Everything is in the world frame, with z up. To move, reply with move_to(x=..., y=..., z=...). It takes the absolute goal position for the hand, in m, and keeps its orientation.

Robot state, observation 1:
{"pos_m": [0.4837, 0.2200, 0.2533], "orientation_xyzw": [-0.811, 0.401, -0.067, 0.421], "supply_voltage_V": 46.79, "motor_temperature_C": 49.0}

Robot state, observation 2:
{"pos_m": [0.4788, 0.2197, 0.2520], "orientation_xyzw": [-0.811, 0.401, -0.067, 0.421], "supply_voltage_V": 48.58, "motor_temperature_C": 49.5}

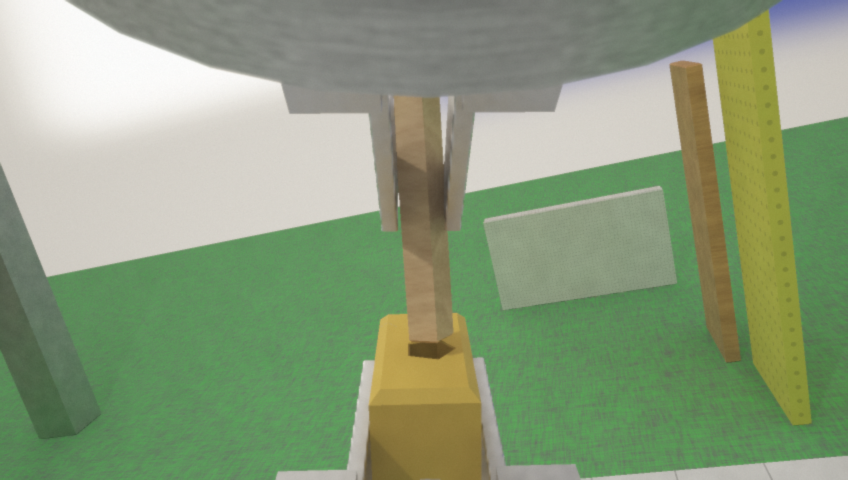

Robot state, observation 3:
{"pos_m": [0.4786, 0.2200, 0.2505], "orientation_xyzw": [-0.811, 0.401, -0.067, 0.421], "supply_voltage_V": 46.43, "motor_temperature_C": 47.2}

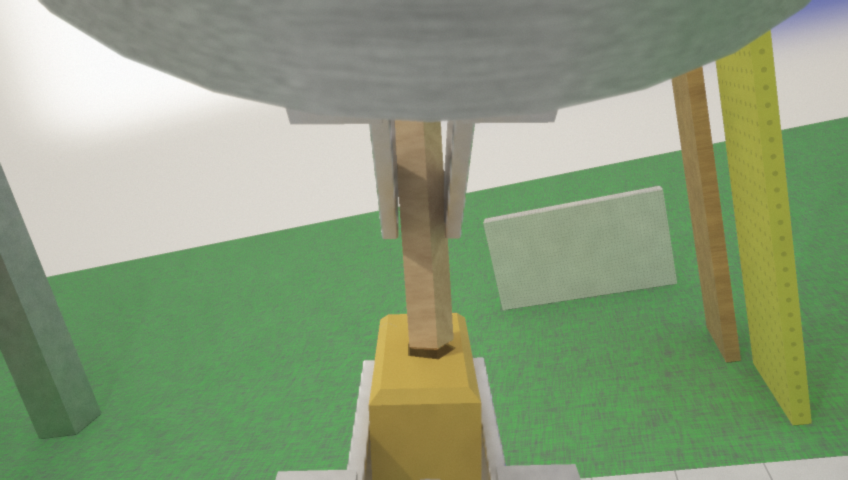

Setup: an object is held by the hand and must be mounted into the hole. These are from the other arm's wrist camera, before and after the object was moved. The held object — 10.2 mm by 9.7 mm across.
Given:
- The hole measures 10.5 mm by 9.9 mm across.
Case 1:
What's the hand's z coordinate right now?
0.2505
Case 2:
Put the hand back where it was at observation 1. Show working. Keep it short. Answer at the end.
Now at [0.4786, 0.2200, 0.2505]
Move by [0.0051, 0.0000, 0.0028]
x: 0.4786 + 0.0051 = 0.4837
y: 0.2200 + 0.0000 = 0.2200
z: 0.2505 + 0.0028 = 0.2533
Answer: move_to(x=0.4837, y=0.2200, z=0.2533)
